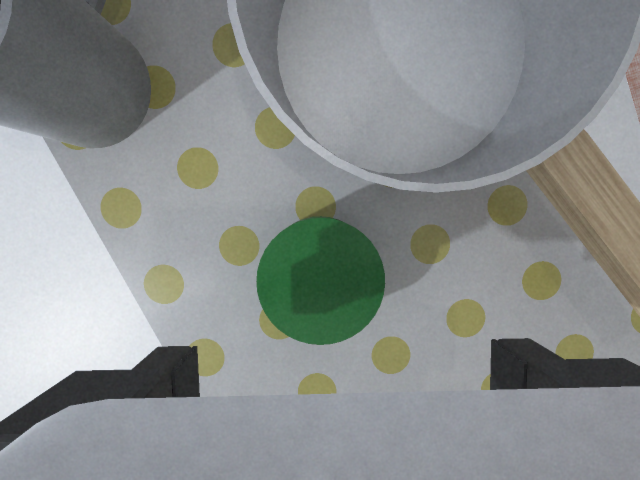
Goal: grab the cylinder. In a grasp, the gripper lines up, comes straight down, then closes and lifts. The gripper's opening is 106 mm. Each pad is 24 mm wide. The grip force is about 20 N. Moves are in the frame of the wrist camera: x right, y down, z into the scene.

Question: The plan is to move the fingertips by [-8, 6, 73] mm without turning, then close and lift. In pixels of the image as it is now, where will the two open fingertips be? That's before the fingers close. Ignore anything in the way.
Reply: [229, 336] and [413, 332]

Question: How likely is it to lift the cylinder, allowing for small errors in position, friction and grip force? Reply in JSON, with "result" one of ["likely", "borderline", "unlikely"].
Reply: {"result": "unlikely"}

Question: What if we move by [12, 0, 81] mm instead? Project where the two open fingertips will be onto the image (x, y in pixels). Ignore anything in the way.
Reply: [267, 323] and [443, 319]

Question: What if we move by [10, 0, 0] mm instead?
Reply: [227, 377] and [517, 370]

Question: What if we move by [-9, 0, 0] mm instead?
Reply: [174, 377] and [465, 370]
